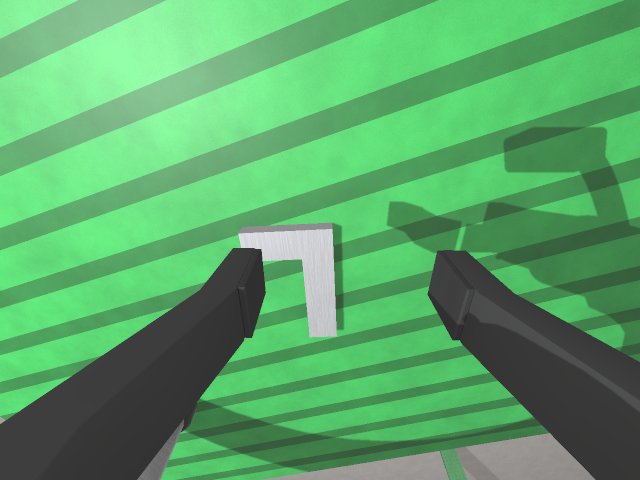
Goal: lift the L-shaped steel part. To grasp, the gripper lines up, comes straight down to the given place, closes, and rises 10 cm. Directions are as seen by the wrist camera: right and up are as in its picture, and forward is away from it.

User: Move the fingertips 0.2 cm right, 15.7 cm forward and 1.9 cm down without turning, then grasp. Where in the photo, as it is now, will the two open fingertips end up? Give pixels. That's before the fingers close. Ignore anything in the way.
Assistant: [299, 272] and [367, 273]

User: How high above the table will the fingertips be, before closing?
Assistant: 0.6 cm

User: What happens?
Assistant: It's held firmly, and lifts cleanly.
